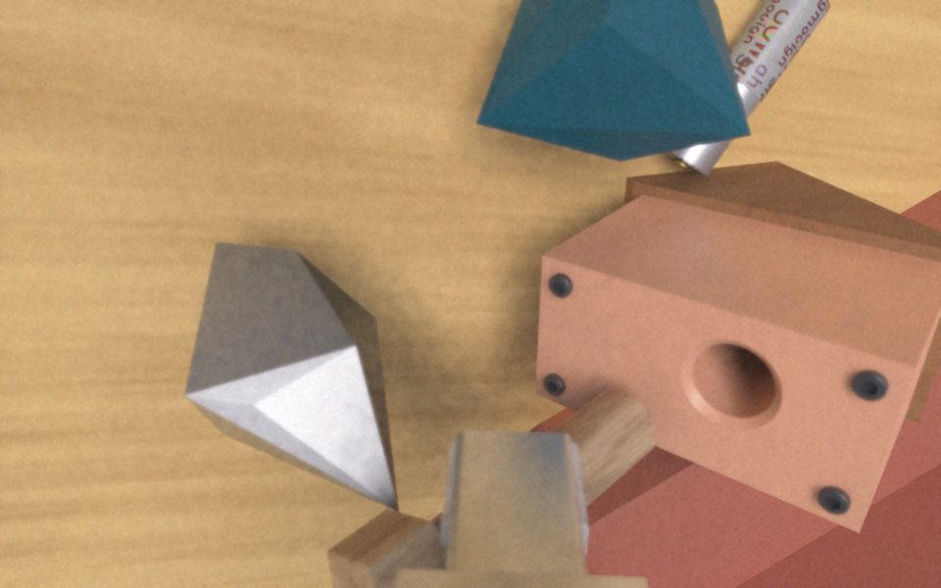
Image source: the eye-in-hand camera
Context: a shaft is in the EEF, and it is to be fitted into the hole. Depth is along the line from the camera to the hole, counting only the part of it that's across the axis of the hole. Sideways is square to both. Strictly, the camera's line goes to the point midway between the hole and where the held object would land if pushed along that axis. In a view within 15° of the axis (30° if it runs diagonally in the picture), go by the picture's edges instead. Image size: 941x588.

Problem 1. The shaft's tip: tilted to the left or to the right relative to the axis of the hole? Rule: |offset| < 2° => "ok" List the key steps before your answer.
Tip at (630, 417)
10 mm back along its center line: (602, 440)
If it were straight, that would be at (608, 441)
The difference has a component of 5.3 px to the left
At about 5.03 px/mm, that's 5.3 / 5.03 = 1.1 mm
Its tail end leans asin(1.1 / 10) = 6° that way, so its tip points to the right
Answer: right

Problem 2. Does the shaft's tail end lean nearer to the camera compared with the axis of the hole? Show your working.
If it were straight, the shaft would be seen about 42° from end-on
It's seen about 49° from end-on
Its tail end leans 49 - 42 = 7° further from the camera, so its tip points nearer to the camera
Answer: no

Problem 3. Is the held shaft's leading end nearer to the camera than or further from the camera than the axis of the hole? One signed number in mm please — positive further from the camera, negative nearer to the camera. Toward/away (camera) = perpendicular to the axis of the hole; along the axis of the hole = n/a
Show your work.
Tip at (630, 417), hole at (729, 385)
Gap along the axis ≈ 3.8 mm
Pushed straight in, it lands at (638, 409)
Its miss has a component of 76.6 px further from the camera
Scale that way ≈ 3.79 px/mm
Offset = 76.6 / 3.79 = 20.2 mm
Answer: 20.2
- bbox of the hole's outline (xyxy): [689, 347, 772, 422]
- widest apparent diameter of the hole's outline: 89 px
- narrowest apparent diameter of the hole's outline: 68 px
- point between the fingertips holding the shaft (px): (510, 506)
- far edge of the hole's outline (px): (706, 409)
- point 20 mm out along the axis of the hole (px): (688, 436)
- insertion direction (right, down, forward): [0.61, -0.37, 0.70]
